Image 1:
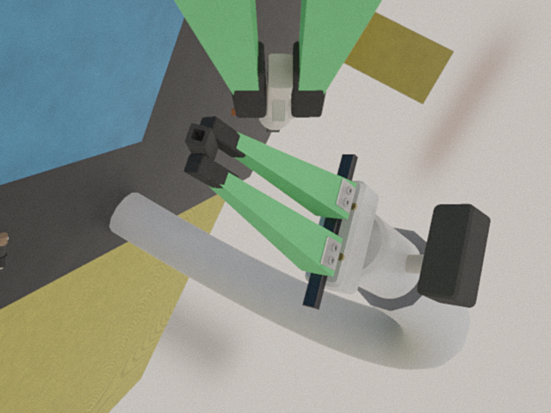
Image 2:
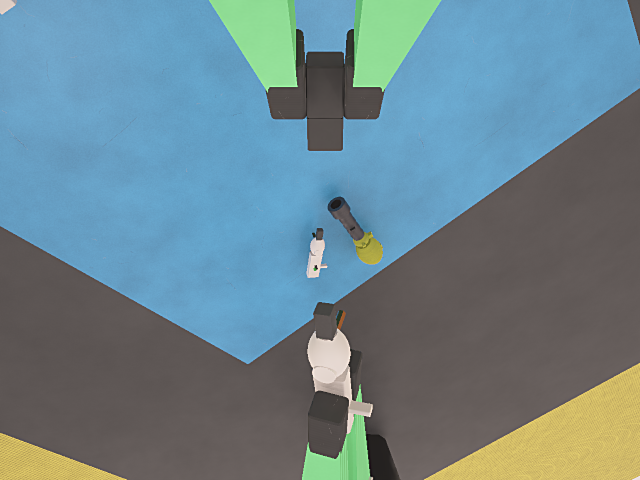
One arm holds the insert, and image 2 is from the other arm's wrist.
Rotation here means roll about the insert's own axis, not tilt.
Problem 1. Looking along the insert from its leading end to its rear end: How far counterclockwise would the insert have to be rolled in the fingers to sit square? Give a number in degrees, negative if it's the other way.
-0.2
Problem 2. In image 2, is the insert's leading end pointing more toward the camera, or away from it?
toward
